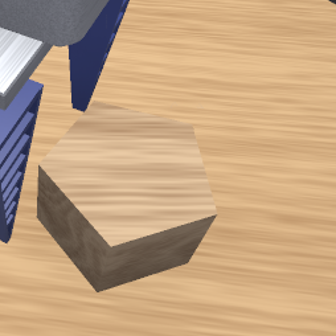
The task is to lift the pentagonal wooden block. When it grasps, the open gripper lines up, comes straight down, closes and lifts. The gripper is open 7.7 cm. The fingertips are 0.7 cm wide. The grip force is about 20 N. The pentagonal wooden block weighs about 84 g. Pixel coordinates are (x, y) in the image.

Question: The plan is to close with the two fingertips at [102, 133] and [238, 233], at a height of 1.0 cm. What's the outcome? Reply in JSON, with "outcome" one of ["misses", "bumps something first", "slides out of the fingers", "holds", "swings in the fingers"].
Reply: {"outcome": "slides out of the fingers"}
